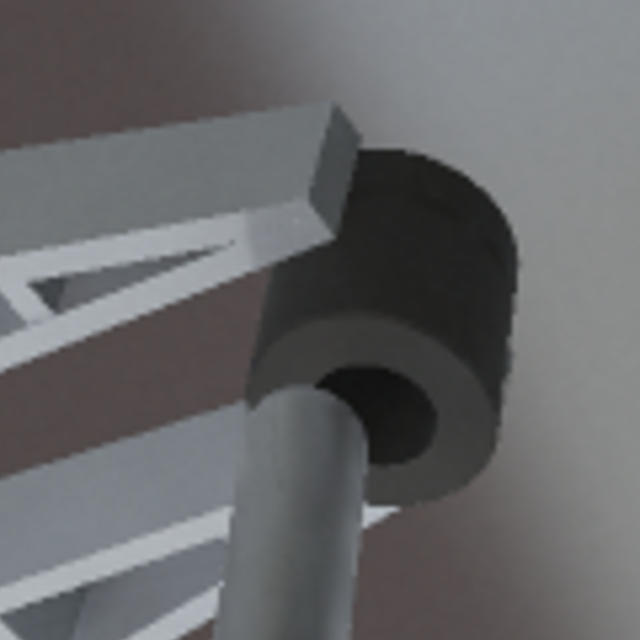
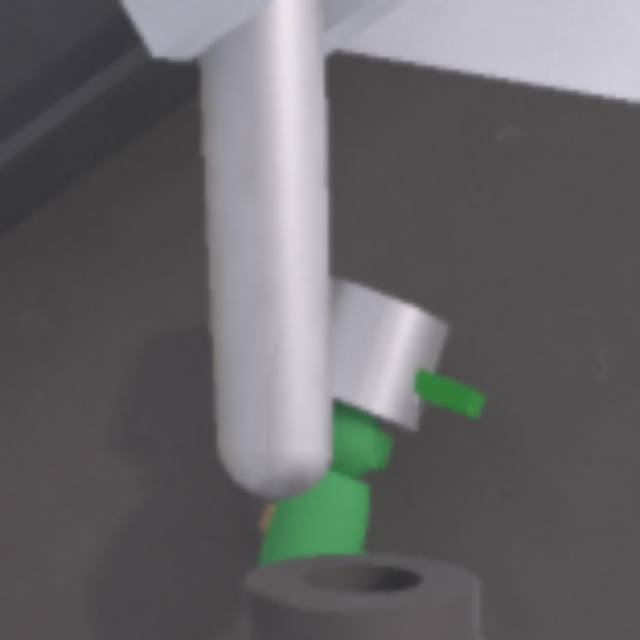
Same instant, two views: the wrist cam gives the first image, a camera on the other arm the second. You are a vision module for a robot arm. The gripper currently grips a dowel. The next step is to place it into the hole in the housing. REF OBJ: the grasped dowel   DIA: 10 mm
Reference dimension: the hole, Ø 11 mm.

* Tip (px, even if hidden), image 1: (310, 409)
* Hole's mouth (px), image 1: (373, 416)
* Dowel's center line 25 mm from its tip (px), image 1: (283, 627)
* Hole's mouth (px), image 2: (362, 578)
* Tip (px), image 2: (277, 497)
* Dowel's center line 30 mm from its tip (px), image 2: (264, 135)
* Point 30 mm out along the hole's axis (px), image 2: (349, 230)
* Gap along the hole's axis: 7 mm
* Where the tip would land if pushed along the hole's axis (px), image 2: (281, 574)
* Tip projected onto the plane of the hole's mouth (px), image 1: (321, 353)
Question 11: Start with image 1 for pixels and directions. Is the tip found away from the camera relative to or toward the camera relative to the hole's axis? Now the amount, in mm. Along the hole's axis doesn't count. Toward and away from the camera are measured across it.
Toward, 5 mm
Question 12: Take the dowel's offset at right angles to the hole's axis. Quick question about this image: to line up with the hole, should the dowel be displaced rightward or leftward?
It should be displaced rightward.
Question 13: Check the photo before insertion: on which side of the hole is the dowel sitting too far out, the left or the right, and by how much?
The left, 5 mm
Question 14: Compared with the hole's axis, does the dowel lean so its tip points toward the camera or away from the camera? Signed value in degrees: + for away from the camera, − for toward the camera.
1
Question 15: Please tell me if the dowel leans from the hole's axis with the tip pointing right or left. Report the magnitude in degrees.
Left, 2°
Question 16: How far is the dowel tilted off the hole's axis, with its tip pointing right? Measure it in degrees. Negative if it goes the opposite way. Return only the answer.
-2
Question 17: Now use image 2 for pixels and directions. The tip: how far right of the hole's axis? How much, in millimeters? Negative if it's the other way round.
-7
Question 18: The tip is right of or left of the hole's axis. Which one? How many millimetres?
Left, 7 mm
